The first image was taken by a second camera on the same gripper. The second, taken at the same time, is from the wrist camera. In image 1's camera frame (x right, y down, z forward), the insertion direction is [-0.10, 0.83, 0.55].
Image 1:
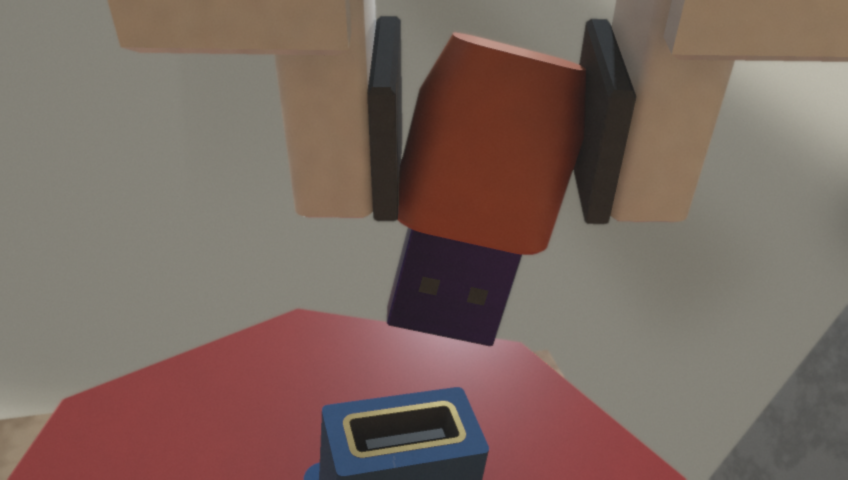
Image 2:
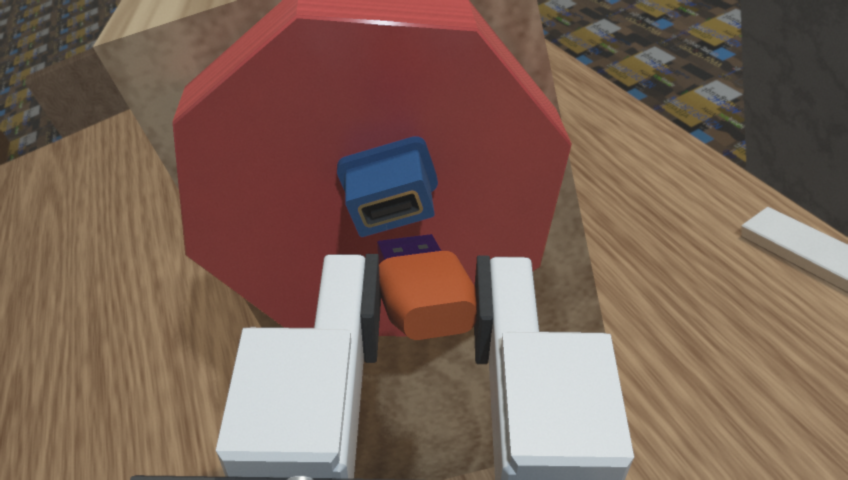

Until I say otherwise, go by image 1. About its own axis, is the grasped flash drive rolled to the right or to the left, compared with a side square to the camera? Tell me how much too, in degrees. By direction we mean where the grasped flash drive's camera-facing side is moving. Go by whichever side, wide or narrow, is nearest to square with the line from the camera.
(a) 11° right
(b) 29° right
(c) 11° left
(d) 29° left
a

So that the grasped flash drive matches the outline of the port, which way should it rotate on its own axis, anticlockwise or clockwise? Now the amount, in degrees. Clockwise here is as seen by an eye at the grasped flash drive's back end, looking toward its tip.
16° anticlockwise

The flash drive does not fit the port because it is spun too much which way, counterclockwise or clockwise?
clockwise

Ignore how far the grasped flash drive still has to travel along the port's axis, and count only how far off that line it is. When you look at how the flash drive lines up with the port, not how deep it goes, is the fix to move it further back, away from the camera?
No

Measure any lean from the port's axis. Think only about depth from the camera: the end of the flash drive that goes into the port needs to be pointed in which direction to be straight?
Away from the camera

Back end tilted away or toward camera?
away

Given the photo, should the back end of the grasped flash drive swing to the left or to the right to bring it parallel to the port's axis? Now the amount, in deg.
7° left

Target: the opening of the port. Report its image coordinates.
(404, 428)

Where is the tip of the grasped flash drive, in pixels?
(438, 327)

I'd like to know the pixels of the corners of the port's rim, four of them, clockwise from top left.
(348, 419), (448, 405), (461, 437), (357, 453)

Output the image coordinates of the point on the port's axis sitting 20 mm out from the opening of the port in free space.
(421, 298)

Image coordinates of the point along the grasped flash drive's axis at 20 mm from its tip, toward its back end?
(488, 158)

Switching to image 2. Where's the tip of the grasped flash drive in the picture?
(405, 246)

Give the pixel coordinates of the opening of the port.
(390, 209)

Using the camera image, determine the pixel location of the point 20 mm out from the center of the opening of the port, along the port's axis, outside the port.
(394, 265)

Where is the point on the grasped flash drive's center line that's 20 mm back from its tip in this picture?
(426, 291)

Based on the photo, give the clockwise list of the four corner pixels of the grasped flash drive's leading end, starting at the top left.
(376, 240), (432, 233), (432, 252), (378, 259)

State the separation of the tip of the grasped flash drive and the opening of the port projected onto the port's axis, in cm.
1.5

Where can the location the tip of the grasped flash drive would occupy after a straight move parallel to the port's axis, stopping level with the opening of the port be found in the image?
(401, 204)

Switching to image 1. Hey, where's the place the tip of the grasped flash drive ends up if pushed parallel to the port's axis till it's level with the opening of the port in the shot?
(424, 422)

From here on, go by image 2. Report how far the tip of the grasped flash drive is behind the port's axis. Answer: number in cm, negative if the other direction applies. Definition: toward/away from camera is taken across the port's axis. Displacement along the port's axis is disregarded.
-0.1

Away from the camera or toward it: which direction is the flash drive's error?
Toward the camera.
